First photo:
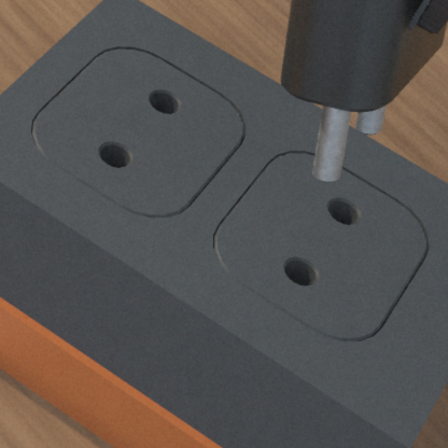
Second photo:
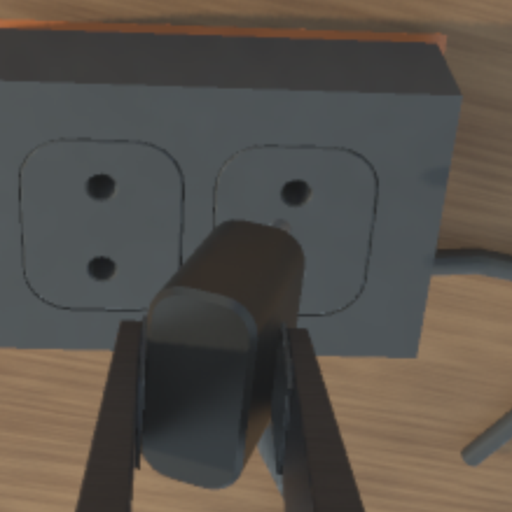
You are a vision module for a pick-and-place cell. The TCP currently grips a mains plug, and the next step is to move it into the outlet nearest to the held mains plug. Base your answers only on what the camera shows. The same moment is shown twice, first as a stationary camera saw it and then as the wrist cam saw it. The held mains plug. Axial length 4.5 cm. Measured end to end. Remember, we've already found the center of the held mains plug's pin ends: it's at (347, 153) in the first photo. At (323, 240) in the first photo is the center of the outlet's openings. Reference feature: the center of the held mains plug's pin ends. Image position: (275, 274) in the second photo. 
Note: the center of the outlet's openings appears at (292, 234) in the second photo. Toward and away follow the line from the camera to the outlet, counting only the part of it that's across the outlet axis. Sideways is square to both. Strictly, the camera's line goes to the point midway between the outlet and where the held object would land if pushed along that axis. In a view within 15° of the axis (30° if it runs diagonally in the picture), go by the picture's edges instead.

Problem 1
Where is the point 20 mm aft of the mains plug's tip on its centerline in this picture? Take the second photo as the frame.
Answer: (243, 322)
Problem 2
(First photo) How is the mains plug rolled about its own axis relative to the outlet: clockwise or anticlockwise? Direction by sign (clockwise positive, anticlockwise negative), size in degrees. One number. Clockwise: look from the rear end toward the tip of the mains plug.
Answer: 1.3
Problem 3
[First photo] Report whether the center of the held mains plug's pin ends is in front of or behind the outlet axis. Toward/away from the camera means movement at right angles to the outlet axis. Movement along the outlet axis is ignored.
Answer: Behind
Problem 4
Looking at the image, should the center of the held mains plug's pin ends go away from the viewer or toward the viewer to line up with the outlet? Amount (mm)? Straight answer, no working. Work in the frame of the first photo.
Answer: Toward, 2 mm
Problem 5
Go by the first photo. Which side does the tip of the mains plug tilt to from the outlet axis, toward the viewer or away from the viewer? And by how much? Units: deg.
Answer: Toward, 8.2 deg
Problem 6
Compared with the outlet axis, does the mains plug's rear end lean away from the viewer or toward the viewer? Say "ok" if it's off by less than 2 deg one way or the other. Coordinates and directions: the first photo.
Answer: Away
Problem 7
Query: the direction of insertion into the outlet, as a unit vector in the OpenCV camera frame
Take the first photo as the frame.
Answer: [-0.18, 0.61, 0.77]
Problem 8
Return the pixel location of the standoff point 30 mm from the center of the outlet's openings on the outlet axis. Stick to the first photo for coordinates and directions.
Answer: (403, 120)
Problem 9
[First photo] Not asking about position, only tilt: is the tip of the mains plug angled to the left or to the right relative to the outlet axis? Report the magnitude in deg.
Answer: Right, 19.8 deg
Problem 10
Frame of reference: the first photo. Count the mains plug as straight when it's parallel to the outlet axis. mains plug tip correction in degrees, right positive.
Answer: -19.8
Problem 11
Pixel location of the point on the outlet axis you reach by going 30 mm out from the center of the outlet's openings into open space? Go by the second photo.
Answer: (305, 323)
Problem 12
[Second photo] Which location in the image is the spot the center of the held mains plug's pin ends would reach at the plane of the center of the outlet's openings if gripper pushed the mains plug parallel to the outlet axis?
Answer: (269, 226)
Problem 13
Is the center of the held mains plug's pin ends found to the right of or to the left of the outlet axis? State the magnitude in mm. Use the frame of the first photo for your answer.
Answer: Left, 5 mm
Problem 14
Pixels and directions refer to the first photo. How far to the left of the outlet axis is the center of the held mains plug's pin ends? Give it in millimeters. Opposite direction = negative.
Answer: 5
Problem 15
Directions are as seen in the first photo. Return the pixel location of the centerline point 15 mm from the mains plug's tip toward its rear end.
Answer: (361, 70)
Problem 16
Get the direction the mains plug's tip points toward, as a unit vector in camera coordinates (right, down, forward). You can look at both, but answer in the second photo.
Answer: [0.33, -0.38, 0.87]
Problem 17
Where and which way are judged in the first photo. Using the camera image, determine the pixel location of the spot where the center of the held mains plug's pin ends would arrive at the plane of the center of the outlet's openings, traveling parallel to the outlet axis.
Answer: (304, 220)
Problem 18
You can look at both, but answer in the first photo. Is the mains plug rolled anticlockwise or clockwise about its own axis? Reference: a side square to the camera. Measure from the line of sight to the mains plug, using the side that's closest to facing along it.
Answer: Clockwise
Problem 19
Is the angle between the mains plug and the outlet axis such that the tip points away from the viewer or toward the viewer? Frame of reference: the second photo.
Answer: Away
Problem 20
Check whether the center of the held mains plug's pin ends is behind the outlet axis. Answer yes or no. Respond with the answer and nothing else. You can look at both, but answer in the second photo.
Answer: No
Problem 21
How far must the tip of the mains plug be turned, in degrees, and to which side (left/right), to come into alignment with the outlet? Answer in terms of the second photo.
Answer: 18.3 degrees, left
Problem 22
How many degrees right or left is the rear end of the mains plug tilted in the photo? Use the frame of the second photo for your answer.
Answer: 18.3° left.
